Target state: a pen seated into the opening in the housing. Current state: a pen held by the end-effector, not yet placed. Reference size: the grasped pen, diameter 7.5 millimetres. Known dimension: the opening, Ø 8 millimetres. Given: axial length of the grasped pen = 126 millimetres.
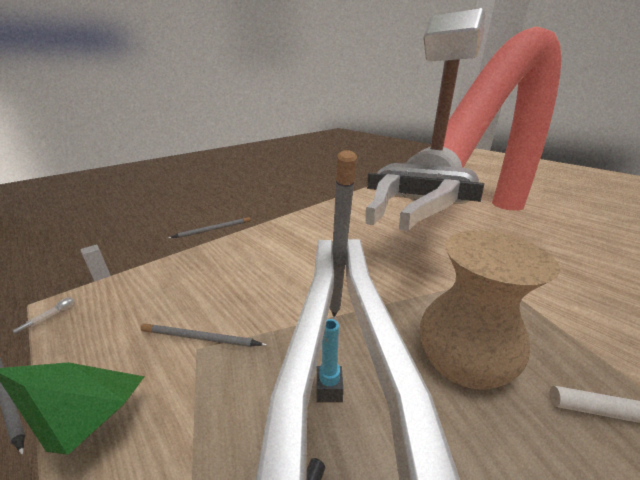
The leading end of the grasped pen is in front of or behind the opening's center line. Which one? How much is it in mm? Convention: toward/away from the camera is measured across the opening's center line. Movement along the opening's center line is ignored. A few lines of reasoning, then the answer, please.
Lower end at (333, 317), opening at (330, 324)
Gap along the axis ≈ 2.6 mm
Pushed straight in, it lands at (333, 320)
Its miss has a component of 4.2 px away from the viewer
Scale that way ≈ 1.07 px/mm
Offset = 4.2 / 1.07 = 3.9 mm
Answer: 3.9 mm behind
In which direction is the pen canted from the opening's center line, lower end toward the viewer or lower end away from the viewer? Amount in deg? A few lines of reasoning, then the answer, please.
Lower end at (333, 317)
50 mm back along its center line: (337, 274)
If it were straight, that would be at (335, 255)
The difference has a component of 14.6 px toward the viewer
At about 0.97 px/mm, that's 14.6 / 0.97 = 15.1 mm
Its top leans asin(15.1 / 50) = 18° that way, so its lower end points away from the viewer
Answer: 18° away
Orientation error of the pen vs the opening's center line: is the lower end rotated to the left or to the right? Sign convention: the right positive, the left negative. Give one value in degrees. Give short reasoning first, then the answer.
Lower end at (333, 317)
50 mm back along its center line: (337, 274)
If it were straight, that would be at (335, 255)
The difference has a component of 2.3 px to the right
At about 1.72 px/mm, that's 2.3 / 1.72 = 1.3 mm
Its top leans asin(1.3 / 50) = 1° that way, so its lower end points to the left
Answer: -1
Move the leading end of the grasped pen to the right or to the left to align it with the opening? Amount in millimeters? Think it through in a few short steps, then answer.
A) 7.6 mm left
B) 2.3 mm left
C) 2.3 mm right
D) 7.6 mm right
Lower end at (333, 317), opening at (330, 324)
Gap along the axis ≈ 2.6 mm
Pushed straight in, it lands at (333, 320)
Its miss has a component of 3.4 px to the right
Scale that way ≈ 1.47 px/mm
Offset = 3.4 / 1.47 = 2.3 mm
Answer: B
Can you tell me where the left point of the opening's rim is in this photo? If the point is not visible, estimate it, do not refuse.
(324, 324)
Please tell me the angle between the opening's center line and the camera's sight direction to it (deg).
45
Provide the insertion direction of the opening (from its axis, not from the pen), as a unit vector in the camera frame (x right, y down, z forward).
[0.01, 0.87, 0.49]
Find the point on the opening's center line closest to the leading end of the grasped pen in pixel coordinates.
(330, 321)
